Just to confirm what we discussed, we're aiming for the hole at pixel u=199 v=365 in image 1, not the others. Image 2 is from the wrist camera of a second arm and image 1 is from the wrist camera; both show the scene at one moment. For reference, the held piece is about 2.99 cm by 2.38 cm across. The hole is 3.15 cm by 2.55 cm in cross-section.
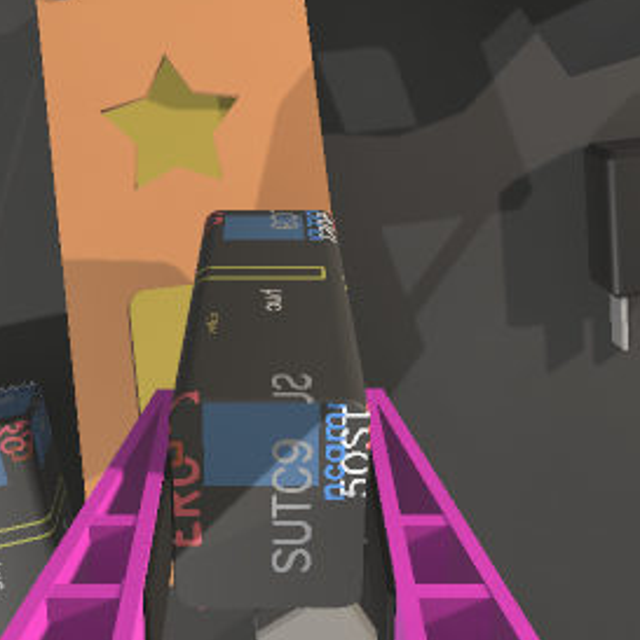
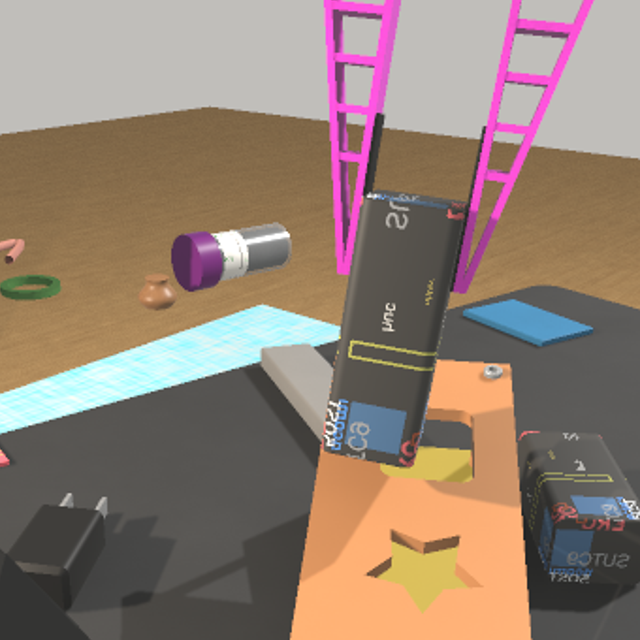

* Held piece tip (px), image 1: (269, 283)
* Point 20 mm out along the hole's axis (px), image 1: (196, 382)
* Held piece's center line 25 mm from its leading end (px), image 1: (269, 350)
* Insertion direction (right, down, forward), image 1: [-0.05, 0.10, 0.99]
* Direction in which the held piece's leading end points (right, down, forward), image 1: [0.00, -0.28, 0.96]
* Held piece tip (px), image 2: (372, 442)
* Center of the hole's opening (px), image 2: (427, 442)
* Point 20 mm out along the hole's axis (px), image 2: (434, 385)
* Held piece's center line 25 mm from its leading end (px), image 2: (389, 351)
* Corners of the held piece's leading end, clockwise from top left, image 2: (338, 418), (422, 434), (412, 470), (318, 451)
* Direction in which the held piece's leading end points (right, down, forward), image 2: [-0.11, 0.92, 0.36]
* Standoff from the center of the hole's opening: 10.7 mm
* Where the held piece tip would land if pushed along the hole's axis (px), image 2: (370, 472)
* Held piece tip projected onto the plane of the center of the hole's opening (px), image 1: (266, 280)

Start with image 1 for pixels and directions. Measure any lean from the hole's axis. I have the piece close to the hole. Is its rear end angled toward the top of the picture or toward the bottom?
Bottom

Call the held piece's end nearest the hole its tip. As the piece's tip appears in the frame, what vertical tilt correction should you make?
Tip tilted down

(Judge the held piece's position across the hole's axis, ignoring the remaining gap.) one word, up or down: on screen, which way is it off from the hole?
up

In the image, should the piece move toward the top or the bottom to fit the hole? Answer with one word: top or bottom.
bottom

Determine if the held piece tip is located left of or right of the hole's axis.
Right

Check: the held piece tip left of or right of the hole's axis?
Right

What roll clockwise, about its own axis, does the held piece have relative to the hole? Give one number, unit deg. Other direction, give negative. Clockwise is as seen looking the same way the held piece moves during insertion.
6

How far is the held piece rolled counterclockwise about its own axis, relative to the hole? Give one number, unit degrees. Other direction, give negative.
-6
